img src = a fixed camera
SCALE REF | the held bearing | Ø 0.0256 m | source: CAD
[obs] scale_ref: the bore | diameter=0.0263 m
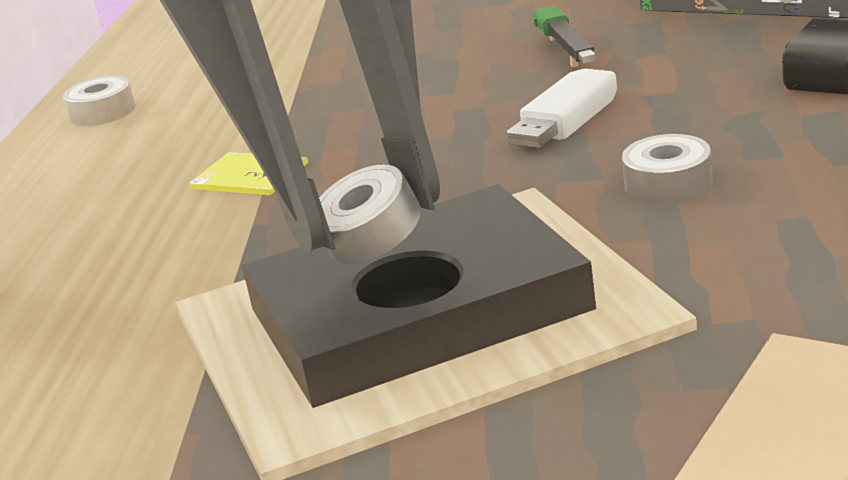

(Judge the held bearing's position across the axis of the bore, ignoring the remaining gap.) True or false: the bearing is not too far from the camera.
False
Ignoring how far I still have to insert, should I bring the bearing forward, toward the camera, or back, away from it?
I should bring it forward.
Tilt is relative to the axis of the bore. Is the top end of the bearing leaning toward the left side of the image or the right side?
Left side
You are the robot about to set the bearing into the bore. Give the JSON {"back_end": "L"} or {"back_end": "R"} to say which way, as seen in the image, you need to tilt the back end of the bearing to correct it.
{"back_end": "R"}
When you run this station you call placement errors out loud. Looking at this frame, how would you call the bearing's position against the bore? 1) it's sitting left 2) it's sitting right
1
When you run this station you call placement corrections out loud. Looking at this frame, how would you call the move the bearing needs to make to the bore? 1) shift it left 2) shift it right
2
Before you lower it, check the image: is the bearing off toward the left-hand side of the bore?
Yes
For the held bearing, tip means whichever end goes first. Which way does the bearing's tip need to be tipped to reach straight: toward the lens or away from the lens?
Toward the lens, by 5.0°.
